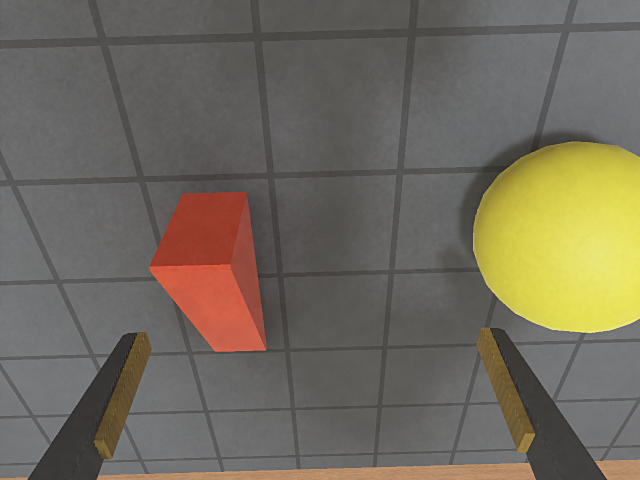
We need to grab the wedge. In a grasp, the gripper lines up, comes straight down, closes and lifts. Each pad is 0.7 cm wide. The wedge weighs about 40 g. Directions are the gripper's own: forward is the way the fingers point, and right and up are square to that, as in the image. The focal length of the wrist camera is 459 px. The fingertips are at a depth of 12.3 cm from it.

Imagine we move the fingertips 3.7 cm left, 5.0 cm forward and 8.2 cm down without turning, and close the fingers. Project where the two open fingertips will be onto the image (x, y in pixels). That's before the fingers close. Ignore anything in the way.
(139, 381) and (331, 378)

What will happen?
The fingers miss it, and close on air.

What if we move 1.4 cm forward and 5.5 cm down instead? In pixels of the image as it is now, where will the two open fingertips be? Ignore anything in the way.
(193, 417) and (436, 413)

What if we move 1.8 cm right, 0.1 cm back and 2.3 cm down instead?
(227, 397) and (524, 393)
